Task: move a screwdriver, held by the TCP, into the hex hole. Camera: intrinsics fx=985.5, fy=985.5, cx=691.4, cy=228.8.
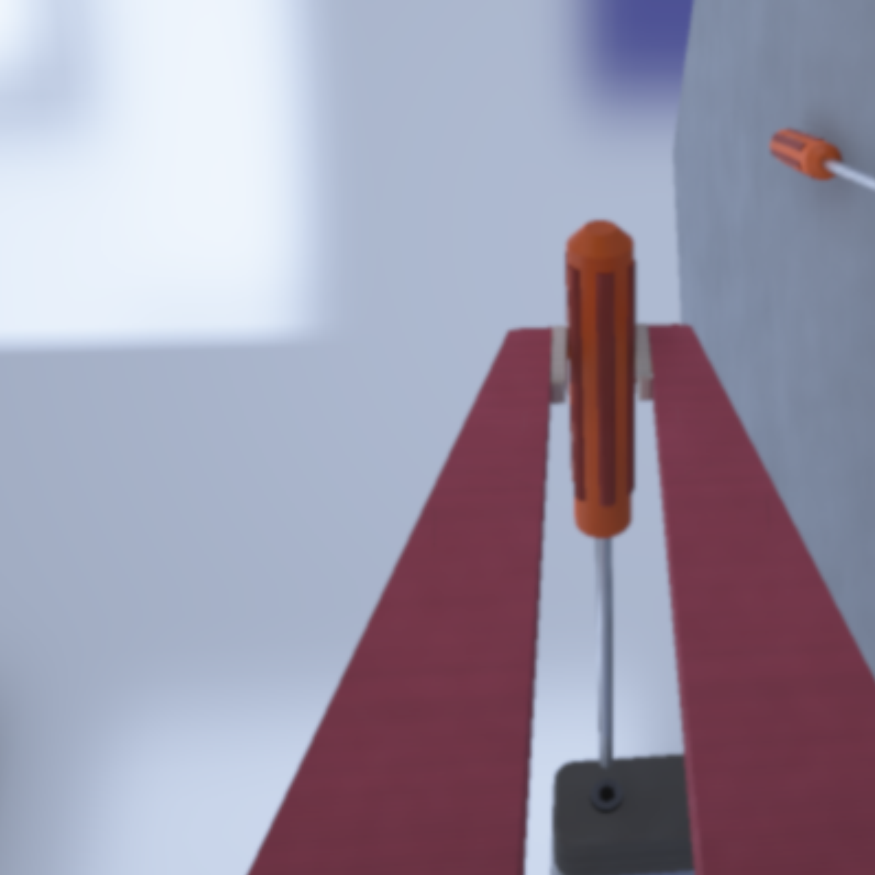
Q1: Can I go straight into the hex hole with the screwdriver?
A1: Yes. It's lined up and straight, so guide it straight in.
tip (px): (606, 762)
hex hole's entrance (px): (606, 793)
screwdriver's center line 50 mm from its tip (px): (604, 582)
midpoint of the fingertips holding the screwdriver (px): (600, 335)
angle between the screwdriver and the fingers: 90°
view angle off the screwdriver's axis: 35°
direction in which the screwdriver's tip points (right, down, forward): [-0.03, 0.89, 0.45]
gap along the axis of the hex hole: 10 mm
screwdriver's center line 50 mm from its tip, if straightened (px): (603, 582)
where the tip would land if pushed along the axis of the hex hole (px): (606, 794)
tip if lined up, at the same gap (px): (606, 761)
